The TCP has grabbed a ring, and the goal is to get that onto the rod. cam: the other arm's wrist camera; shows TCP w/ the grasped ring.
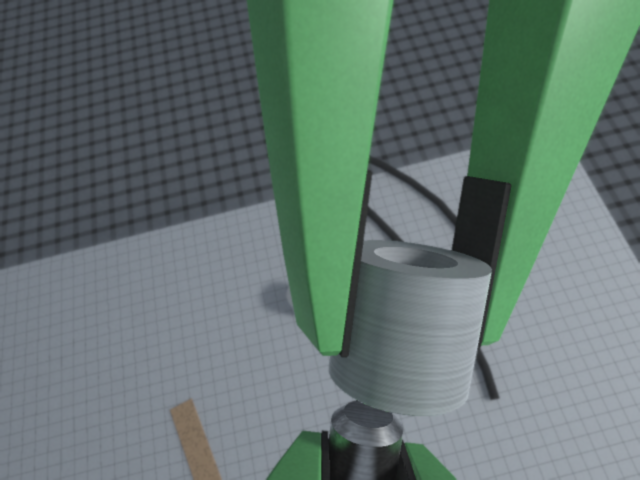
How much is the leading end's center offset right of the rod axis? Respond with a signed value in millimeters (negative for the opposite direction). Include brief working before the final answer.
Leading end at (396, 378), rod at (368, 413)
Gap along the axis ≈ 7.3 mm
Pushed straight on, it lands at (391, 417)
Its miss has a component of 22.9 px right
Scale that way ≈ 5.93 px/mm
Offset = 22.9 / 5.93 = 3.9 mm
Answer: 3.9
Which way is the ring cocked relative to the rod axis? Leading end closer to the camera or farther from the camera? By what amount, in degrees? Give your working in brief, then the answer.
Leading end at (396, 378)
20 mm back along its center line: (414, 263)
If it were straight, that would be at (414, 263)
The difference has a component of 0.5 px farther from the camera
At about 1.51 px/mm, that's 0.5 / 1.51 = 0.3 mm
Its rear end leans asin(0.3 / 20) = 1° that way, so its leading end points closer to the camera
Answer: 1° closer
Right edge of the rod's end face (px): (393, 418)
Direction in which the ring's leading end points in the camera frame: [-0.11, 0.97, 0.20]
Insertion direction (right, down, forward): [-0.10, 0.97, 0.22]
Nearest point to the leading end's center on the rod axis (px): (373, 374)
